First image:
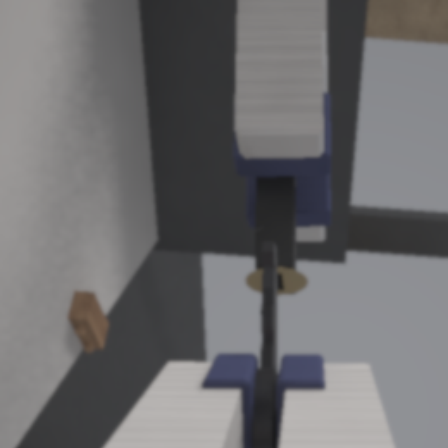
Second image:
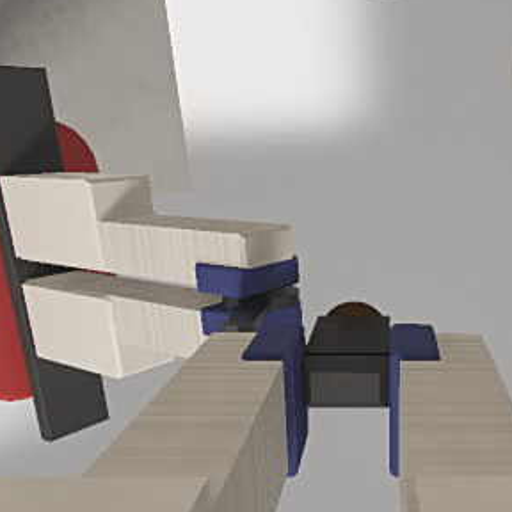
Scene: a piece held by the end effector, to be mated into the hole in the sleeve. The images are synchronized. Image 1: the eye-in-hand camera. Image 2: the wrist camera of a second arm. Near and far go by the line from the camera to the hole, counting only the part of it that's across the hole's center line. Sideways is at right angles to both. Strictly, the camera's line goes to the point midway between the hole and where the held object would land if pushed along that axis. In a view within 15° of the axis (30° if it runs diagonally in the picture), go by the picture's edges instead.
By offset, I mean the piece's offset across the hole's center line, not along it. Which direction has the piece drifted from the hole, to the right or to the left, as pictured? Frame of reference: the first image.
It has drifted to the left.
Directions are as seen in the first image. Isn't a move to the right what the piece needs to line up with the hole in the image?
Yes
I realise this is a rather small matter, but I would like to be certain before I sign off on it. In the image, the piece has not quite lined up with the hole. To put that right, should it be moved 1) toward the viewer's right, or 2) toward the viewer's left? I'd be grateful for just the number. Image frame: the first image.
1
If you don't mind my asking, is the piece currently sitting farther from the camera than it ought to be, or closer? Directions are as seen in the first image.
closer
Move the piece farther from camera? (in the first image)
Yes
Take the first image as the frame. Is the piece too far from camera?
No
